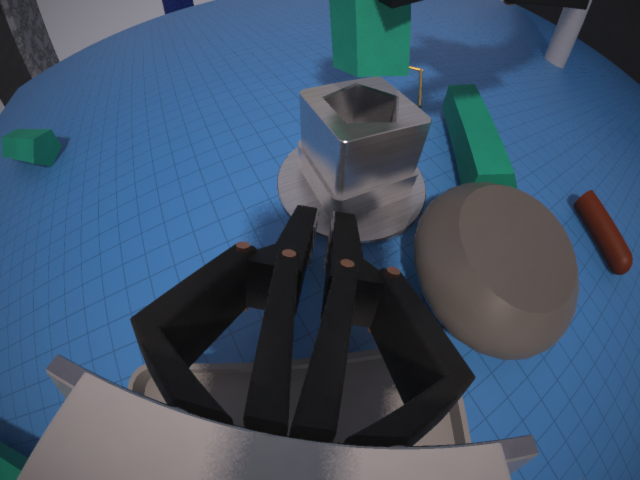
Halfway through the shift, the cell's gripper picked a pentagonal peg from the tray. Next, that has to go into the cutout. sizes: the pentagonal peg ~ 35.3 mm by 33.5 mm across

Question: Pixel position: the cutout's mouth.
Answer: (364, 102)

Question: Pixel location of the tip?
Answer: (373, 67)

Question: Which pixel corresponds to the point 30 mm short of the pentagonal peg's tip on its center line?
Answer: (373, 3)

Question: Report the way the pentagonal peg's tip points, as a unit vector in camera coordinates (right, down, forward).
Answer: [0.07, 0.70, 0.72]

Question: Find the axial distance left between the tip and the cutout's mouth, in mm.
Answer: 16.2 mm

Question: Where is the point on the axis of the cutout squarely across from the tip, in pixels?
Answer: (368, 72)

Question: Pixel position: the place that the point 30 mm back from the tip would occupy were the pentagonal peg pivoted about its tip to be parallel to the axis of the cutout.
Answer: (381, 5)

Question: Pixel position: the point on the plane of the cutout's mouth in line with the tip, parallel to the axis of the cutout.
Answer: (369, 97)

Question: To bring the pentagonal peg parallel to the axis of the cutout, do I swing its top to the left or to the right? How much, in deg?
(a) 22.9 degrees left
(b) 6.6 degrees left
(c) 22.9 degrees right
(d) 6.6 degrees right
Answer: d

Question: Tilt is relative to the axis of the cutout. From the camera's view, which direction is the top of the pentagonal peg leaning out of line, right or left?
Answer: Left

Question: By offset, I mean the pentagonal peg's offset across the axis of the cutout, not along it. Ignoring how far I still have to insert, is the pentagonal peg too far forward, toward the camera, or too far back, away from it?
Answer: It's too far back.

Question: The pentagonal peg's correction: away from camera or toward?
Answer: Toward the camera.

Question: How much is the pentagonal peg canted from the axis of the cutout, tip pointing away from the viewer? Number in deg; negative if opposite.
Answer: -9.8

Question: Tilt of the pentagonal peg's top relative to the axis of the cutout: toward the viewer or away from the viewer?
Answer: away

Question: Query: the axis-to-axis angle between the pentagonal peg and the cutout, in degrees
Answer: 11.8 degrees
